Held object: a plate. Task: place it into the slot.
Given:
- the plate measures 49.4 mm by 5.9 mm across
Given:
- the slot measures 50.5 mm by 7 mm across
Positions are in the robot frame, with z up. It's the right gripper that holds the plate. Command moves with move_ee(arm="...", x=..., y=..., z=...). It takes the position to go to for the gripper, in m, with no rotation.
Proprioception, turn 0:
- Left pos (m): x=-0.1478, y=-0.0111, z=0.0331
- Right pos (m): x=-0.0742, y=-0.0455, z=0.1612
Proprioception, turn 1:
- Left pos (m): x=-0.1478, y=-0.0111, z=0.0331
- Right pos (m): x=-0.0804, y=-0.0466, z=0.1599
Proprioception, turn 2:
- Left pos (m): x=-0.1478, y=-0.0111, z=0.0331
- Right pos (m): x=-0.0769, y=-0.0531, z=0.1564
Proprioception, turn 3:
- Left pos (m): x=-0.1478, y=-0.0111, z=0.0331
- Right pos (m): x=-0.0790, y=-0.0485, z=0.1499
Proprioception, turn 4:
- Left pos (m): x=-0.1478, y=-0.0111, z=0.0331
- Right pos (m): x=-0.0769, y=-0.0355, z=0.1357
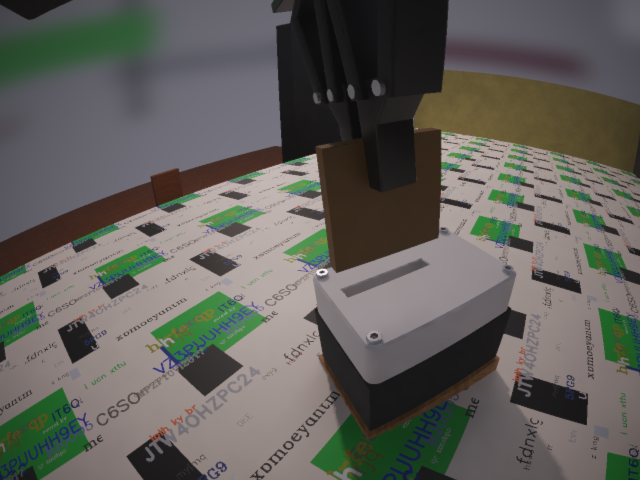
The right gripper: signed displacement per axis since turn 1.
x=0.0035, y=0.0111, z=-0.0242

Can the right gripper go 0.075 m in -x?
move_ee(arm="right", x=-0.1519, y=-0.0355, z=0.1357)
